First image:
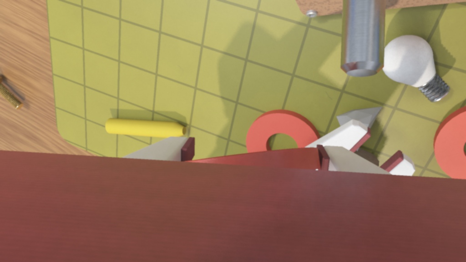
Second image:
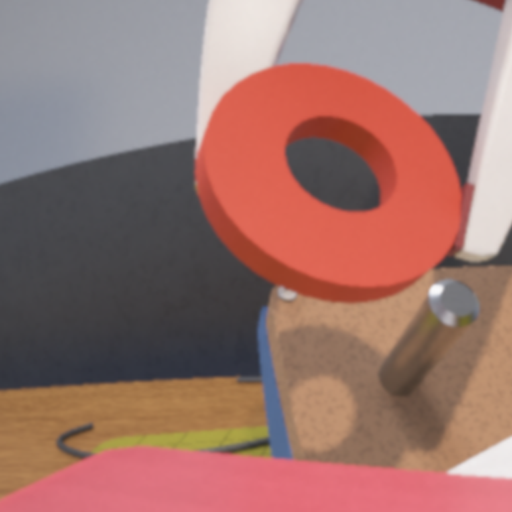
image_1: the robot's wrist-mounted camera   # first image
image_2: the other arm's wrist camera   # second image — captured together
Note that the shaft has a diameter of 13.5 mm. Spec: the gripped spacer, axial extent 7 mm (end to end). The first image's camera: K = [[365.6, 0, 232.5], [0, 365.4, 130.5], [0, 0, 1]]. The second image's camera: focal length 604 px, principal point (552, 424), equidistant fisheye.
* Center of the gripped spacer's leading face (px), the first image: (237, 158)
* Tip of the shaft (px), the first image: (361, 73)
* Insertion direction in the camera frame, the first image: [0.06, -0.99, 0.10]
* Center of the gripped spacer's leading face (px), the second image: (328, 182)
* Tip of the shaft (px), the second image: (457, 298)
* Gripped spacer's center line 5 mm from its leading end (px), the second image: (339, 166)
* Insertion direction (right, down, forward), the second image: [-0.50, 0.32, 0.81]
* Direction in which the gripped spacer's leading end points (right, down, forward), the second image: [-0.65, 0.29, 0.70]
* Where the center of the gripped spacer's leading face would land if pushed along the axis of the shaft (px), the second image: (301, 267)
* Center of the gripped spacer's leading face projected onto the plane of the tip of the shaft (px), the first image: (242, 68)

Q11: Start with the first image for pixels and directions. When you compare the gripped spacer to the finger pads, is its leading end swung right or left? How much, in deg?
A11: Hard to tell from this view: somewhere between 40° left and 4° left. A closer look or another angle would help.

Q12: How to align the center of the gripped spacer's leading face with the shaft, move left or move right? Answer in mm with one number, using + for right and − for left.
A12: 38.7

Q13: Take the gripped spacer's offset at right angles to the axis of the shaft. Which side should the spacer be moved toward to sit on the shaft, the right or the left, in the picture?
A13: right

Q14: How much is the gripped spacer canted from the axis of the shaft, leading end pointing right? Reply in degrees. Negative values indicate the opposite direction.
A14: -10

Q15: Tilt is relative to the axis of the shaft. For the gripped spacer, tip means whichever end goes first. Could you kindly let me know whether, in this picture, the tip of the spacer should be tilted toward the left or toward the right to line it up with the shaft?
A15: The tip should be tilted toward the right.

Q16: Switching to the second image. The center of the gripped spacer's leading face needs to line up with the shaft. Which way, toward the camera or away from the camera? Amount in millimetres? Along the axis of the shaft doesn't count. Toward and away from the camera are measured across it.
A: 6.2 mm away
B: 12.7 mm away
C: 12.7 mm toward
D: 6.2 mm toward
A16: B
